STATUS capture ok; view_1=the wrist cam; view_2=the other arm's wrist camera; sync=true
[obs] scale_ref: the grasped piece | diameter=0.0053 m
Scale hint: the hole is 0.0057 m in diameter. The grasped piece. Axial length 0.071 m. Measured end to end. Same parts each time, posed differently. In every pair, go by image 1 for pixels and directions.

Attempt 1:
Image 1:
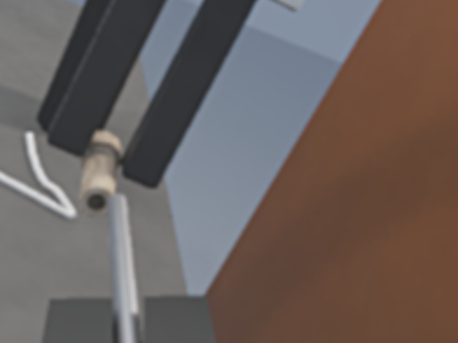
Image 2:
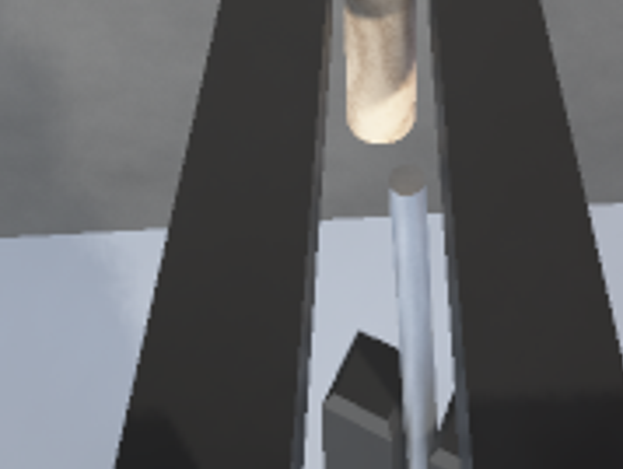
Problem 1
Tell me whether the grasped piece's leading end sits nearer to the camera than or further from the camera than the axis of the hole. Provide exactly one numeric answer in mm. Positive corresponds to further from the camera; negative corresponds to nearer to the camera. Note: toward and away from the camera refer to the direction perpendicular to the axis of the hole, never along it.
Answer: -4

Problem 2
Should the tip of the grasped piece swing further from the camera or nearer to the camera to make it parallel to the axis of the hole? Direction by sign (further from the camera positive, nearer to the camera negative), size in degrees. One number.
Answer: 0.0

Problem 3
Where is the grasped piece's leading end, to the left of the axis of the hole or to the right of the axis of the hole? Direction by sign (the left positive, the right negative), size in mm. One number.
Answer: -5

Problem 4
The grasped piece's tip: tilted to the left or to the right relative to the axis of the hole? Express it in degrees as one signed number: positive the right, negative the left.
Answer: -3.1

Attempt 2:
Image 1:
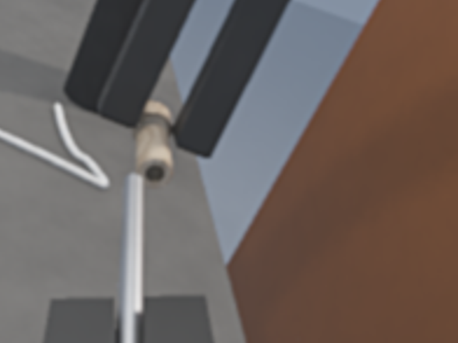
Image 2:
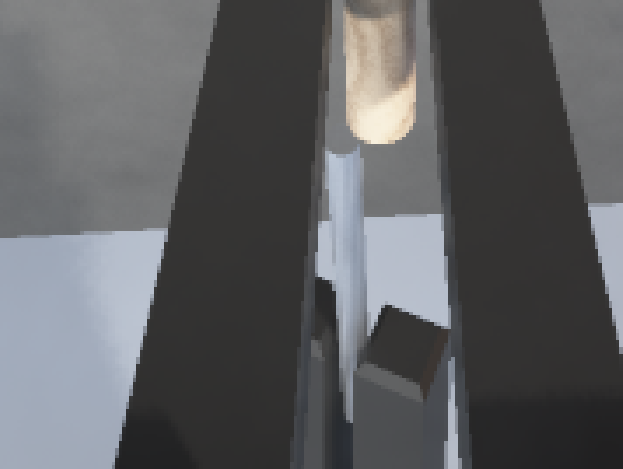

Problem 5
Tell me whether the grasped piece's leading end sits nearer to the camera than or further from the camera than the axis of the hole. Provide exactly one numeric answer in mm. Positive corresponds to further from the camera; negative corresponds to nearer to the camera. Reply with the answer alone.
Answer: -1

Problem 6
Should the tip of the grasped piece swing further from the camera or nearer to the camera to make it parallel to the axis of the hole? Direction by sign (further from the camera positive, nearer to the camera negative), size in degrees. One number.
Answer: 4.8

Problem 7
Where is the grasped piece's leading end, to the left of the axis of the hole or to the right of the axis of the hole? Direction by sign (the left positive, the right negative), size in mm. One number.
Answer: 6

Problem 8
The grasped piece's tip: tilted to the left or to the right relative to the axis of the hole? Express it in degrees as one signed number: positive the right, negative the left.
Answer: 1.0

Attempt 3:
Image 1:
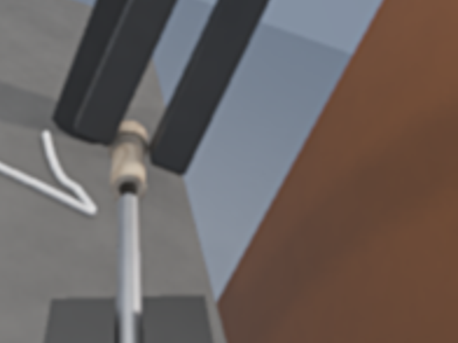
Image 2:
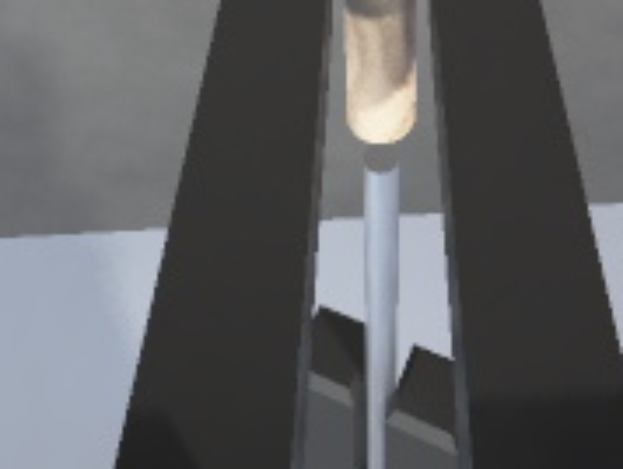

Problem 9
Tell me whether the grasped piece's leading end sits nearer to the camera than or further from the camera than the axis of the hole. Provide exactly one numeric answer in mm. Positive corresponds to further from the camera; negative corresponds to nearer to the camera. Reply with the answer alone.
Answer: 0

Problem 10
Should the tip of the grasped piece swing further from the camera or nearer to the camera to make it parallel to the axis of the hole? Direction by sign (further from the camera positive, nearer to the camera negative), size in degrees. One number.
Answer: 0.0

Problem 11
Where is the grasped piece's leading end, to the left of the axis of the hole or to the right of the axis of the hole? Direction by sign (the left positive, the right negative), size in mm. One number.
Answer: 0

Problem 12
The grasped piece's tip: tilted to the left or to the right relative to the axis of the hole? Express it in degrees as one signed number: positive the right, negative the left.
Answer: 0.0

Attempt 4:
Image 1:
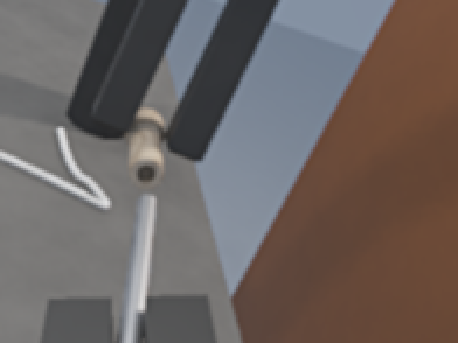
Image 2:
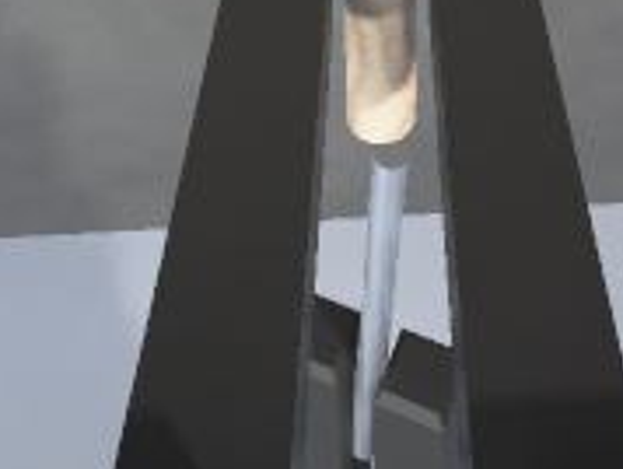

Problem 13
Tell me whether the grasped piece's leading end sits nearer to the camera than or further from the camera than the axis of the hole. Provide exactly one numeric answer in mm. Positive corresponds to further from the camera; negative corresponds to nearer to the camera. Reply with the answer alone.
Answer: 4

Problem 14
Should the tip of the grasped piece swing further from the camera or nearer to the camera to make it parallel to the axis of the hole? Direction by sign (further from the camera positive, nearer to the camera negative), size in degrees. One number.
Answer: -0.2

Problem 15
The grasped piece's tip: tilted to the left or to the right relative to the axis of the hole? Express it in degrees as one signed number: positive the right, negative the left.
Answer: 3.9
